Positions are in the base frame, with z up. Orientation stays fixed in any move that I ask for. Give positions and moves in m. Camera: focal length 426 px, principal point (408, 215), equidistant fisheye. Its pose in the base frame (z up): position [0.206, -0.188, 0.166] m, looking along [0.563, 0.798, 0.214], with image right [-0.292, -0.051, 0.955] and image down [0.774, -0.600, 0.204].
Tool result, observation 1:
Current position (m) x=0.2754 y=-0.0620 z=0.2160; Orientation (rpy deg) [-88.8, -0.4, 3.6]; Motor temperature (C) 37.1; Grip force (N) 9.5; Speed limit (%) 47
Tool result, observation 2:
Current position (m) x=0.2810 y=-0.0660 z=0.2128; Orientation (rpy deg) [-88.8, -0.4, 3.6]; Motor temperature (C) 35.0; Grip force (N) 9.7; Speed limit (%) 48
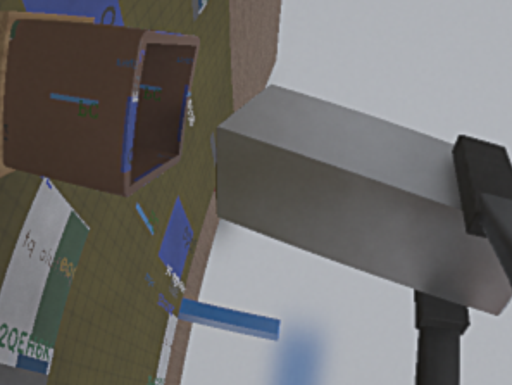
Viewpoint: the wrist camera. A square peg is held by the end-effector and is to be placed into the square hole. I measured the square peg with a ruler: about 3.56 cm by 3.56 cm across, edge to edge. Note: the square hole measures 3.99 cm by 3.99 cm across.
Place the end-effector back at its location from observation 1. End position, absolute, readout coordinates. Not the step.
x=0.2754 y=-0.0620 z=0.2160
